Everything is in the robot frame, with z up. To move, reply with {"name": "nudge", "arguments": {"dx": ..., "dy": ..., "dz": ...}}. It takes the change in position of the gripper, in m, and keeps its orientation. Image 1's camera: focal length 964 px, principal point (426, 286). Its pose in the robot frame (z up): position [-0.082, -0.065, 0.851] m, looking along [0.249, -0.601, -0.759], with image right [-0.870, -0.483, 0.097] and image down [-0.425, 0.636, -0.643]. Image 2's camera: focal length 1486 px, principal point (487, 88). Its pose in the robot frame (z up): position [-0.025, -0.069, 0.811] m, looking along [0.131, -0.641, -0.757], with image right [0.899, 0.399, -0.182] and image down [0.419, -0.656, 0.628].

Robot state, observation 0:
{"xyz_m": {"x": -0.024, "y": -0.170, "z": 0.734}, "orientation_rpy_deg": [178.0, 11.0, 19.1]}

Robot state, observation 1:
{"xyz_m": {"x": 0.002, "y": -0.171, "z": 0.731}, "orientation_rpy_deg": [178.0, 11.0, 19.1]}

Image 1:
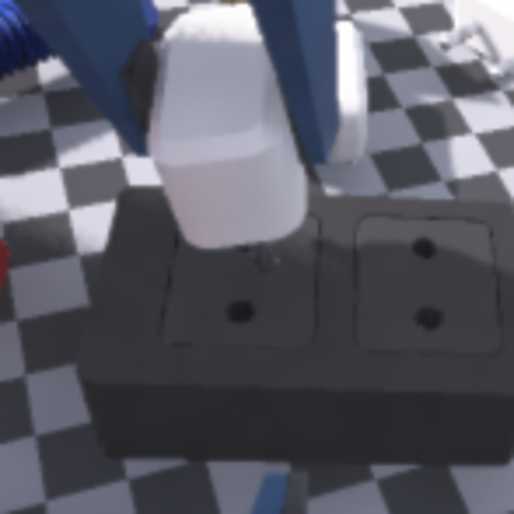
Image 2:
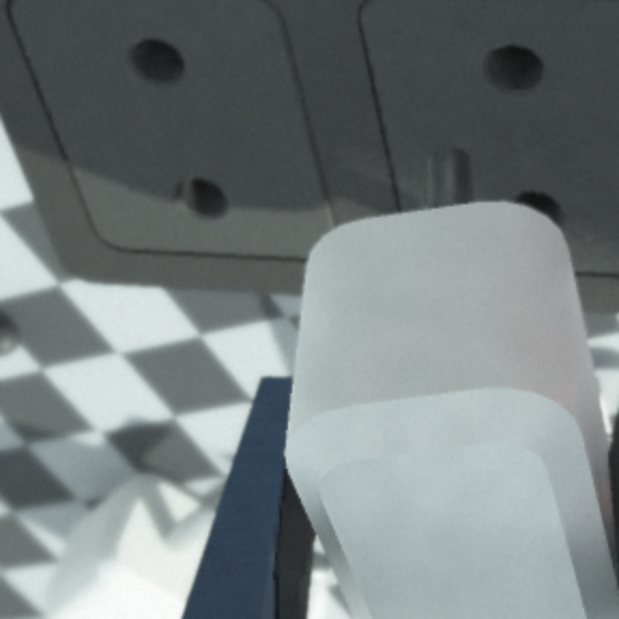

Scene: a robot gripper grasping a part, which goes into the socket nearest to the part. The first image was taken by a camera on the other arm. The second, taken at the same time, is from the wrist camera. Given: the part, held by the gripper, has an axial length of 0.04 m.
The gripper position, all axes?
{"x": 0.002, "y": -0.171, "z": 0.731}
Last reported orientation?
[178.0, 11.0, 19.1]
